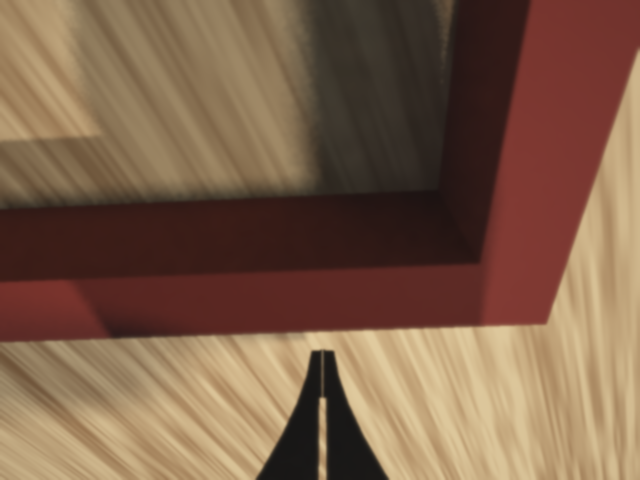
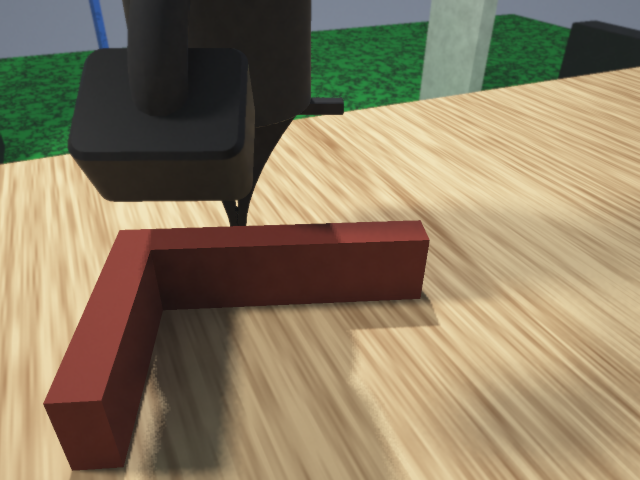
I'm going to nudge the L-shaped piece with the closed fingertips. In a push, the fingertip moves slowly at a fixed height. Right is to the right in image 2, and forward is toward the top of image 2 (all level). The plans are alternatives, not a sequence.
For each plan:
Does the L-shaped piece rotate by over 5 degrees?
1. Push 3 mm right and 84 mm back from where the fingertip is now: No.
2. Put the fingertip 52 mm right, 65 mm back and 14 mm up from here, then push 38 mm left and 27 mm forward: Yes.
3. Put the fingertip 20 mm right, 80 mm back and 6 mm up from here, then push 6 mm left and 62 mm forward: Yes.
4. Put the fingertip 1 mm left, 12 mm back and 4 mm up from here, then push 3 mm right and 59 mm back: No.
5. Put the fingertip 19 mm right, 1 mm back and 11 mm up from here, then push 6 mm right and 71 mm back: Yes.
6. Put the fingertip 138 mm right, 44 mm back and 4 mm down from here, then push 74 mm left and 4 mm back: No.
